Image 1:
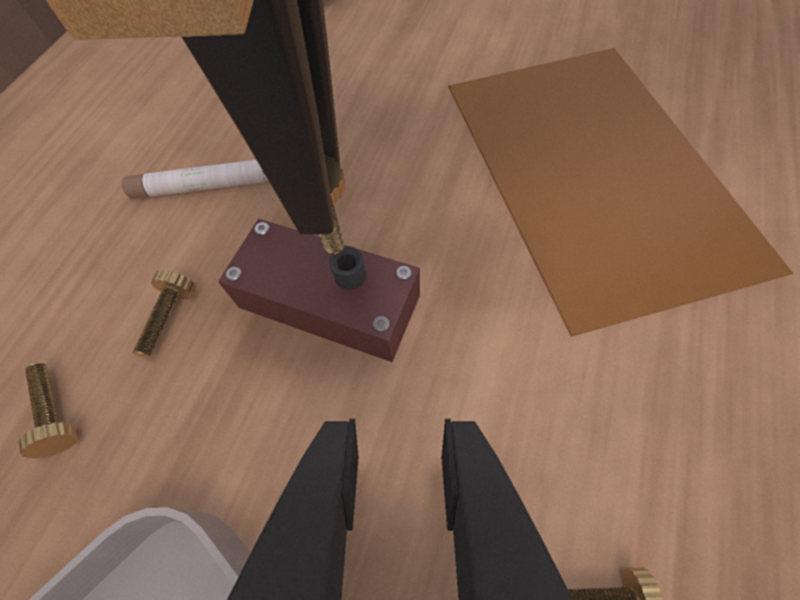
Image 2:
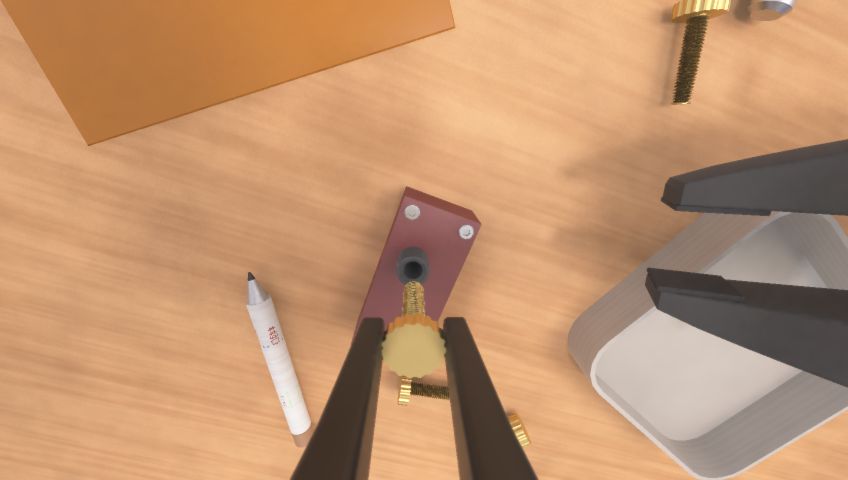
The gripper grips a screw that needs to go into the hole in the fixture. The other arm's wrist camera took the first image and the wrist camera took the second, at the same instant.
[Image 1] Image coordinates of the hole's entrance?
[346, 260]
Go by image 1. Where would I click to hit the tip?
[334, 245]
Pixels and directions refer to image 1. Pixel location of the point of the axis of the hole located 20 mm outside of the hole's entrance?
[338, 231]
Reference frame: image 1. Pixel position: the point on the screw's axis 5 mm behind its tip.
[332, 238]
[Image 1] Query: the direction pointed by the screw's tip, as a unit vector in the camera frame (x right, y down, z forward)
[0.04, 0.46, 0.89]
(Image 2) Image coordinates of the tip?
[413, 289]
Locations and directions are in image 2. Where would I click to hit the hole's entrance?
[413, 271]
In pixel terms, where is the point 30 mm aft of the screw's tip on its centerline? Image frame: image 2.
[413, 332]
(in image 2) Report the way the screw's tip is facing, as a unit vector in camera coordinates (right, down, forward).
[-0.03, -0.33, 0.94]
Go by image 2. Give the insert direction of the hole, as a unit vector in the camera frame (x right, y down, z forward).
[-0.03, -0.33, 0.94]
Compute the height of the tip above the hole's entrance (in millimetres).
11.0 mm
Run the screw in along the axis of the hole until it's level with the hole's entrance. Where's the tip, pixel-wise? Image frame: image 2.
[413, 278]
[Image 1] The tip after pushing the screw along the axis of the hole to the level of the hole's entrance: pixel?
[338, 260]
